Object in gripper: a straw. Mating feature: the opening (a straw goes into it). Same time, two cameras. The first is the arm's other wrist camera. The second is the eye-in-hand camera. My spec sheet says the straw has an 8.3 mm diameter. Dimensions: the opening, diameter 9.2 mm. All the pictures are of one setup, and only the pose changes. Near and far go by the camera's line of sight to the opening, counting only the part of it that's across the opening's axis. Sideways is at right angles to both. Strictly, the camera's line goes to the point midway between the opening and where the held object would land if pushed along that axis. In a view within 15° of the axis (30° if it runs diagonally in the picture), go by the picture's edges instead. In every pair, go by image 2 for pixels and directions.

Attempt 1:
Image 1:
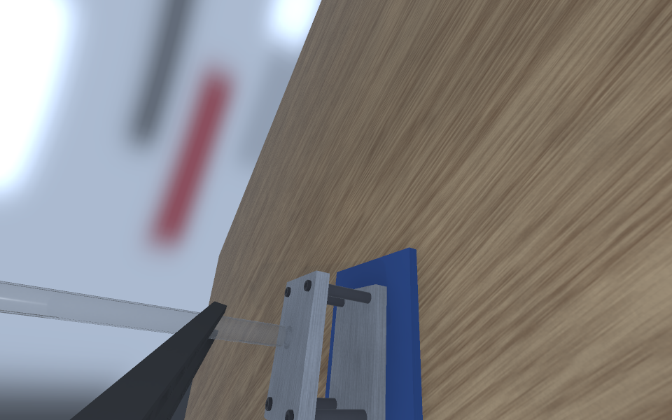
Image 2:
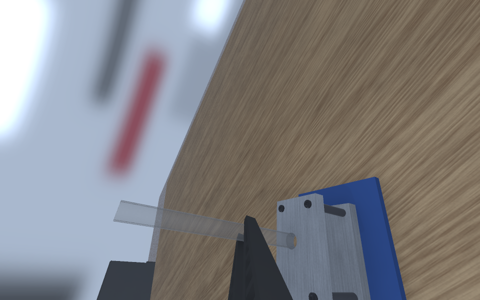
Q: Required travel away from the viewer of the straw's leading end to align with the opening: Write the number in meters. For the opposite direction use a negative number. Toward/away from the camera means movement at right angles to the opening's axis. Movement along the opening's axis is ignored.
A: 0.0000

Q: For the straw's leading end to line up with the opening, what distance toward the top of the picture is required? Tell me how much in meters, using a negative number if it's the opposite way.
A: -0.0001

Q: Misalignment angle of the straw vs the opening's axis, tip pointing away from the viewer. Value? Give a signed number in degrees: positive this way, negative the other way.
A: 1
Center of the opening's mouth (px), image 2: (291, 240)
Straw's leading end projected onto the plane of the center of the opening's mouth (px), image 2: (291, 240)
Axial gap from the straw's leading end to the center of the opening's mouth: 0.0028 m

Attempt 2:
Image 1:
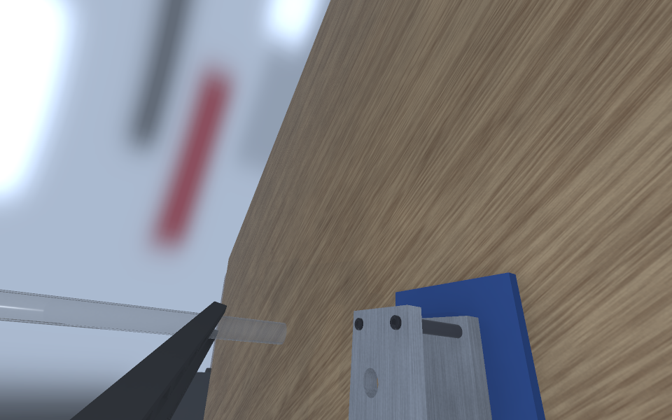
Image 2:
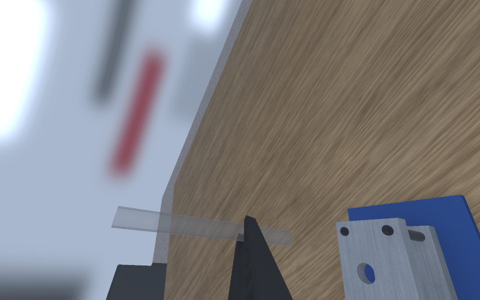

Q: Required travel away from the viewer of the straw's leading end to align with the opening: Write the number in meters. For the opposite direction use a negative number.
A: -0.0271

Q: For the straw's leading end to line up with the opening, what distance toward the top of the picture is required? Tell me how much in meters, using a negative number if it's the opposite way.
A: -0.0135

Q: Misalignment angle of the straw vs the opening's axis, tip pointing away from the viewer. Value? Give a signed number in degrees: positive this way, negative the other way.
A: 0
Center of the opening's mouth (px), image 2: (365, 273)
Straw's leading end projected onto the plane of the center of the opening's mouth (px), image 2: (319, 242)
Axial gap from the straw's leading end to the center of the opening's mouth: 0.0260 m
